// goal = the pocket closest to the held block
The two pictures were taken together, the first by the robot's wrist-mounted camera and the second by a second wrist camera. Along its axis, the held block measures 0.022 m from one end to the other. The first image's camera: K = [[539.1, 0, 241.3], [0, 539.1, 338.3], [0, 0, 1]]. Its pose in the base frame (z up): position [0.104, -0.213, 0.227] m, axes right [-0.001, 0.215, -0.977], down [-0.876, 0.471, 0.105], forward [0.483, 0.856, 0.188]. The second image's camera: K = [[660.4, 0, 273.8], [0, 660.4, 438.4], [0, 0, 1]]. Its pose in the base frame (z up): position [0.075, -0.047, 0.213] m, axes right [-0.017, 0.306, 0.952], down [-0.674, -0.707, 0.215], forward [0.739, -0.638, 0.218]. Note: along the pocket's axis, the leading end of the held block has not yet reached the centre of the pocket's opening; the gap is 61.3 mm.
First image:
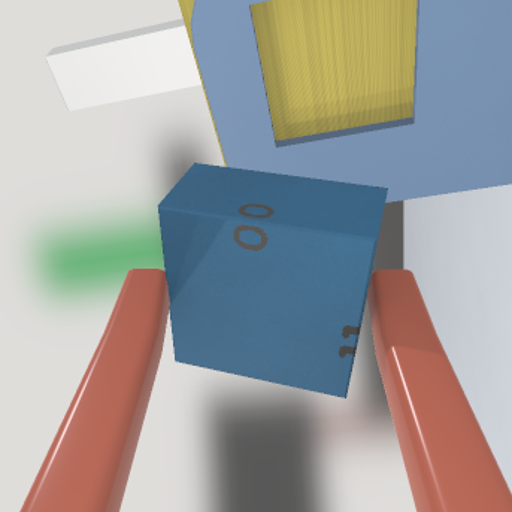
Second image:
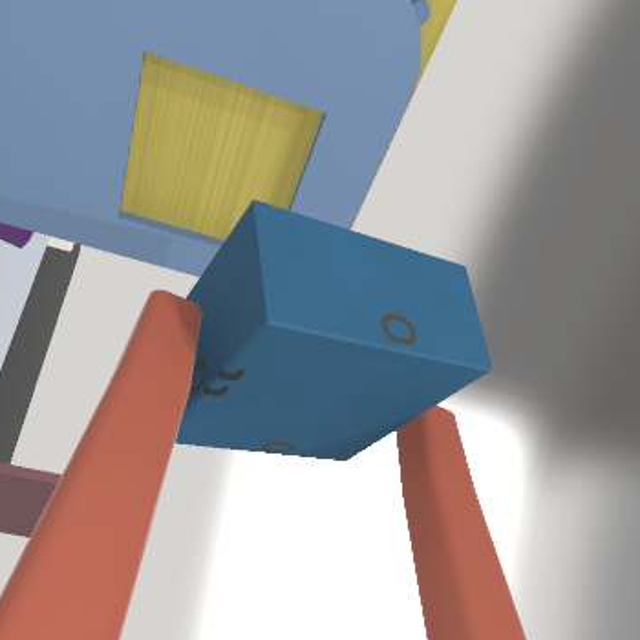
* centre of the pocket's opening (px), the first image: x=338, y=69
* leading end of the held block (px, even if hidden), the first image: x=282, y=257
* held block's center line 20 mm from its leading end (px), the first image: x=261, y=306
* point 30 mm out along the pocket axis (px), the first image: x=347, y=128
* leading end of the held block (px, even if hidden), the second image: x=301, y=305
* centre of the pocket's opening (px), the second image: x=215, y=169
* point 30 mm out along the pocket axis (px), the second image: x=204, y=234
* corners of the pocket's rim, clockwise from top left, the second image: x=144, y=50, x=326, y=113, x=271, y=261, x=118, y=217
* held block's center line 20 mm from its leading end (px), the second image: x=314, y=399
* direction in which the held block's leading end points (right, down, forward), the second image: [-0.10, -0.92, 0.38]
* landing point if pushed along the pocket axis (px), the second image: x=300, y=150
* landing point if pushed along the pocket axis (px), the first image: x=279, y=117
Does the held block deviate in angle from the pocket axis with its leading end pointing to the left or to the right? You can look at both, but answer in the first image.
right
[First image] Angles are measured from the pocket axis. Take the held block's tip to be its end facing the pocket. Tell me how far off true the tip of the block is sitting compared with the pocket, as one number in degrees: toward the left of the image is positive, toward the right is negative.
-13°
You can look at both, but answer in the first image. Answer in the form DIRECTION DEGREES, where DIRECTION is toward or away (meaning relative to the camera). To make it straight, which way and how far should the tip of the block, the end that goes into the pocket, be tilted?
toward 14
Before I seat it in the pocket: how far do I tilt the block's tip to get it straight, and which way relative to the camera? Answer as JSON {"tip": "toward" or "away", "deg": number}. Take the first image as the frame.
{"tip": "toward", "deg": 14}
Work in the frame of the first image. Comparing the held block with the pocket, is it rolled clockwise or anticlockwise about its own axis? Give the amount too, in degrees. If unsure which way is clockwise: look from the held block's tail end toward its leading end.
clockwise, 11°
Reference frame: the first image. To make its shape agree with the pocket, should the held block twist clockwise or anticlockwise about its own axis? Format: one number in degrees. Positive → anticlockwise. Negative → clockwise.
11
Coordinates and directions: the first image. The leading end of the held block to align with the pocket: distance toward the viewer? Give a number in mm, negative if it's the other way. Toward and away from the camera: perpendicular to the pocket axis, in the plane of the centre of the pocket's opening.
12.2
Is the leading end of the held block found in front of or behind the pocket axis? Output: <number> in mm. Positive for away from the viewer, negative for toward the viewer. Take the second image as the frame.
-7.2
